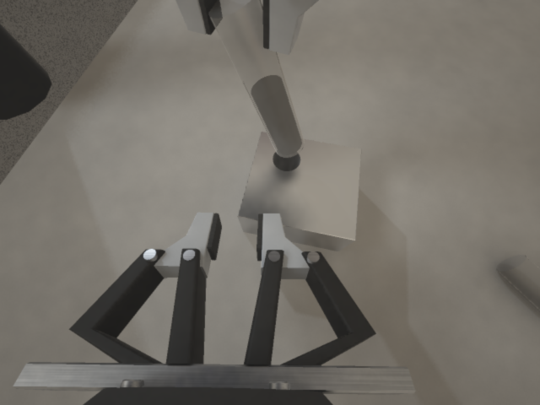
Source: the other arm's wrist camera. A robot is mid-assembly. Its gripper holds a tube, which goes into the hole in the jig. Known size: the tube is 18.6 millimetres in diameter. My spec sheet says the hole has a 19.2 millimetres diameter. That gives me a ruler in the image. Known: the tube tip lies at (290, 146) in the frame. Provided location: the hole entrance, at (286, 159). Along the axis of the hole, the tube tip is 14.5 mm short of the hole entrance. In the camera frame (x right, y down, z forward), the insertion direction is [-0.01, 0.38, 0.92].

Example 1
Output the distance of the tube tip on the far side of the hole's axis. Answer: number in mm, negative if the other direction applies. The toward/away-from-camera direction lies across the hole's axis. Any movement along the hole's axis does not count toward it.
-0.1
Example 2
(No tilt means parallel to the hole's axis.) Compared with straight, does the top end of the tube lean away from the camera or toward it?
away
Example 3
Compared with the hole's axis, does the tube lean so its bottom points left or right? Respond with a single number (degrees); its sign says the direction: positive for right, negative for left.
20
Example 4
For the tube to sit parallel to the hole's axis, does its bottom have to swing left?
Yes
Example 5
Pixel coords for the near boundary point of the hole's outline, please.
(284, 171)
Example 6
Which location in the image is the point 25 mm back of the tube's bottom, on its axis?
(278, 116)
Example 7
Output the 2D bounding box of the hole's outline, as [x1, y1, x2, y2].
[272, 147, 300, 171]
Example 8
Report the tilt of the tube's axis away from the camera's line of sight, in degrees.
43
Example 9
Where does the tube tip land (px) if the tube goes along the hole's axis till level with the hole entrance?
(288, 159)
